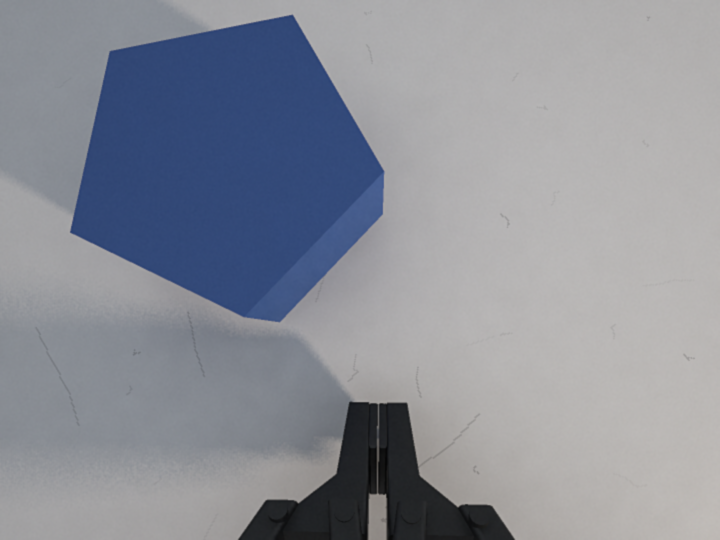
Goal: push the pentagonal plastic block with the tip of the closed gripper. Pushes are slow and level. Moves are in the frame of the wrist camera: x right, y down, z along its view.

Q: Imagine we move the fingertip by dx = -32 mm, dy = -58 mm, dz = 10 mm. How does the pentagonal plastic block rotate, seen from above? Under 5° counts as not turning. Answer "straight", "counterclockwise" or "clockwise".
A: straight

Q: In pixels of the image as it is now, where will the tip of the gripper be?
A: (278, 236)

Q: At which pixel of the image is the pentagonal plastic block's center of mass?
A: (242, 180)

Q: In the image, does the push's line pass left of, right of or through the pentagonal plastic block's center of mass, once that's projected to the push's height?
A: Through it

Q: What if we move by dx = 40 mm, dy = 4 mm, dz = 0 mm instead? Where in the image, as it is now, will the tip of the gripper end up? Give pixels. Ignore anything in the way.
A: (510, 442)

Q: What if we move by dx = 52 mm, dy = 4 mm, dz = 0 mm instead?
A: (553, 440)

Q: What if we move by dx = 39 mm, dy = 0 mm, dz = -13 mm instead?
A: (523, 444)
